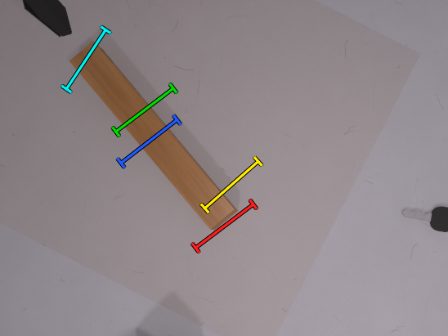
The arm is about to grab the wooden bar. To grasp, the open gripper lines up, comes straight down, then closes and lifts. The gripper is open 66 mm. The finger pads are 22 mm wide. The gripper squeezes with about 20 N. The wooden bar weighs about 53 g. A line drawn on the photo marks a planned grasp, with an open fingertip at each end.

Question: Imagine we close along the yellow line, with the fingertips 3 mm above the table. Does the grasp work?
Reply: No
